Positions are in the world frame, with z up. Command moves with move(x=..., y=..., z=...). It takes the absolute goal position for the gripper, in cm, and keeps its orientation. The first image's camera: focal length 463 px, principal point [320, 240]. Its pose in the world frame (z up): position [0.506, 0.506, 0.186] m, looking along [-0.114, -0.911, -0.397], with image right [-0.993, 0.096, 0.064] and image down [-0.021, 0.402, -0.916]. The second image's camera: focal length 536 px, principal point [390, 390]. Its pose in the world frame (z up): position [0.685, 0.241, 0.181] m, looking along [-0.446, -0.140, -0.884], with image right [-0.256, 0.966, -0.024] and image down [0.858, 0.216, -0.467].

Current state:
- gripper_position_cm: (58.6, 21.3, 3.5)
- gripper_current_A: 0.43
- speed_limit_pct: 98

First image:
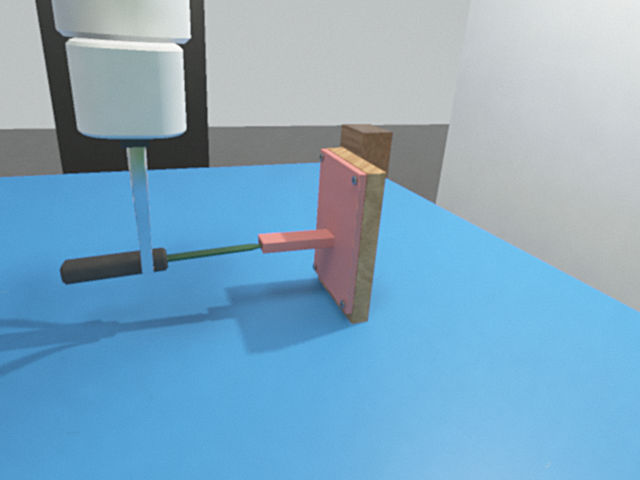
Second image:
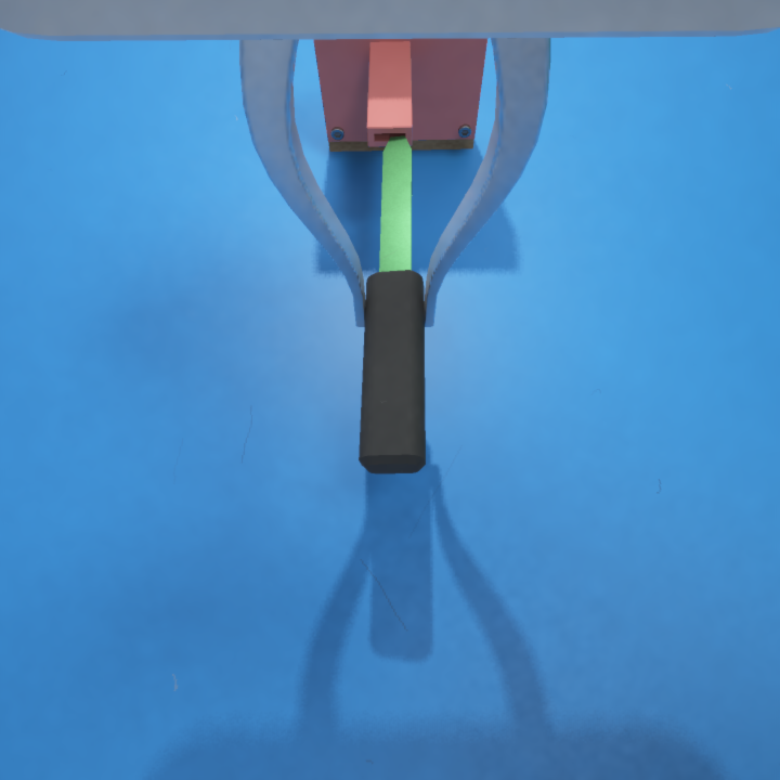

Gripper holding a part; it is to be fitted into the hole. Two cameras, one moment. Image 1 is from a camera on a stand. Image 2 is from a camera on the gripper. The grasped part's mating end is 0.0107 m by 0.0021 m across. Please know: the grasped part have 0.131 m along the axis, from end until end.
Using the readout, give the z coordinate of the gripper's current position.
3.5 cm
